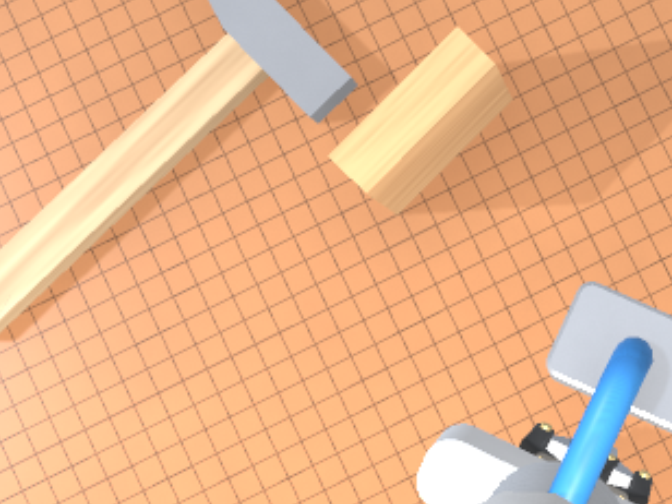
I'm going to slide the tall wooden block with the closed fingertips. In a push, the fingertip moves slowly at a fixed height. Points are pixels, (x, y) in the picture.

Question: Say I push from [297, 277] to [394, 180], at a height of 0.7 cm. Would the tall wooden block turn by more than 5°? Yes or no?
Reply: No
